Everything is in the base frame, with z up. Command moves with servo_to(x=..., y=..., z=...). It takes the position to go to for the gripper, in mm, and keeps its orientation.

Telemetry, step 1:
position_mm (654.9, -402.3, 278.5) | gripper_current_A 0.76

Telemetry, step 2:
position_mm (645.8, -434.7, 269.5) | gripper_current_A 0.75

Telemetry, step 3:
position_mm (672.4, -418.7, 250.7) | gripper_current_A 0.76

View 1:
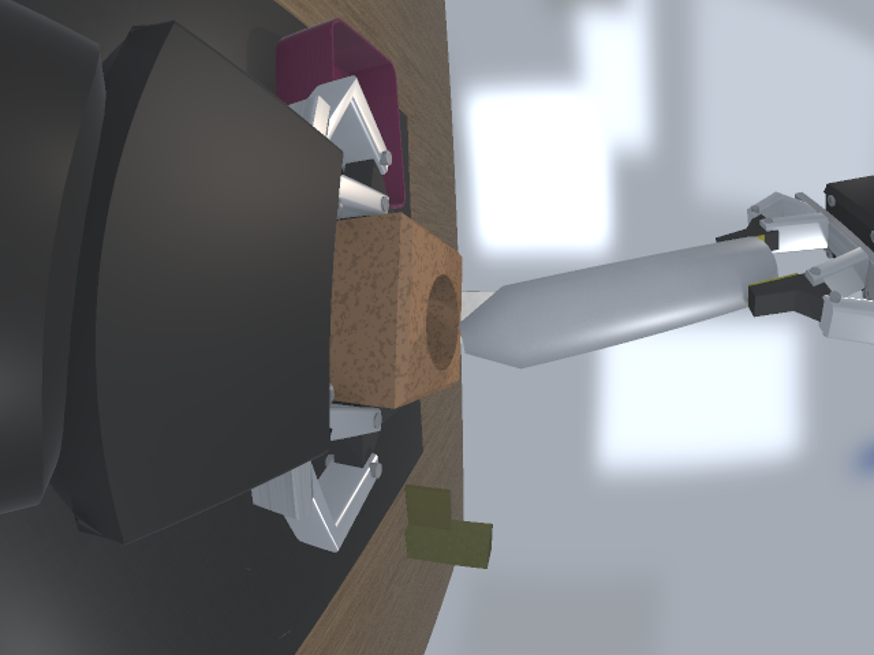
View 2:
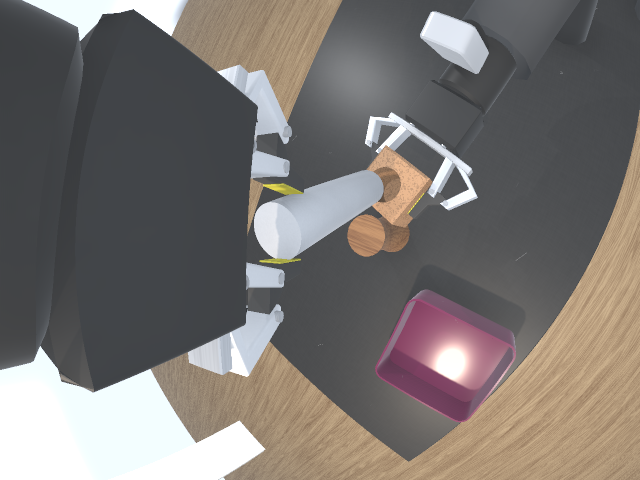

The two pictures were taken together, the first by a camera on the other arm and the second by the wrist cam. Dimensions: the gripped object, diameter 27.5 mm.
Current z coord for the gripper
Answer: 250.7 mm
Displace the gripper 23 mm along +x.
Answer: servo_to(x=695.4, y=-418.7, z=250.7)
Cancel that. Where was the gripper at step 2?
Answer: (645.8, -434.7, 269.5)
